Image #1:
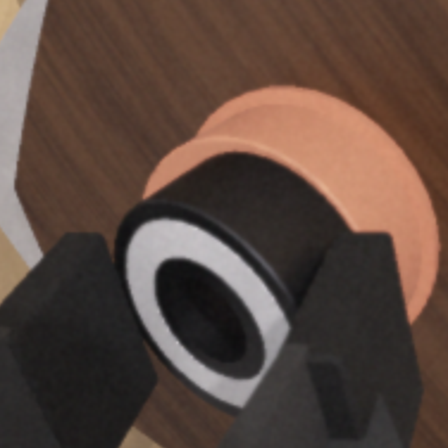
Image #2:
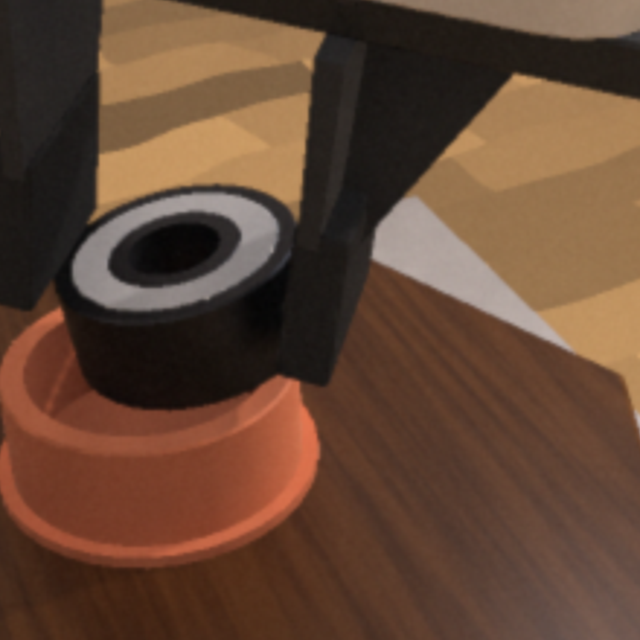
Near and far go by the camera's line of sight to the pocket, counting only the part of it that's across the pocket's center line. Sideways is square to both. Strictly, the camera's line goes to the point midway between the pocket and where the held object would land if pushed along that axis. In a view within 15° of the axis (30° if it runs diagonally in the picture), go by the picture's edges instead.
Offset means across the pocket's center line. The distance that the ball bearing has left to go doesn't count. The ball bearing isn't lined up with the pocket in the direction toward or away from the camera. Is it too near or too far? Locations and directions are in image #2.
Too far
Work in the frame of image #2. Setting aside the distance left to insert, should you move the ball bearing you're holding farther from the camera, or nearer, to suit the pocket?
Nearer
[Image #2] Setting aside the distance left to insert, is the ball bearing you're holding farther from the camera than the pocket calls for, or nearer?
Farther
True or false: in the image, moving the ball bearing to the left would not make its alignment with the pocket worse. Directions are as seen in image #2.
True
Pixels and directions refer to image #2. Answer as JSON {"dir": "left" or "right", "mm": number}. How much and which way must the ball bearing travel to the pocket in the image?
{"dir": "left", "mm": 6.7}
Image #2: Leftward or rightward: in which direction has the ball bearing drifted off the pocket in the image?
Rightward
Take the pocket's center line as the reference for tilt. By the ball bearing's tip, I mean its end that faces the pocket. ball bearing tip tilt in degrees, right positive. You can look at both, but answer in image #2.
7.9
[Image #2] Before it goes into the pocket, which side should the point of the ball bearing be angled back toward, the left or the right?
It should be angled back toward the left.
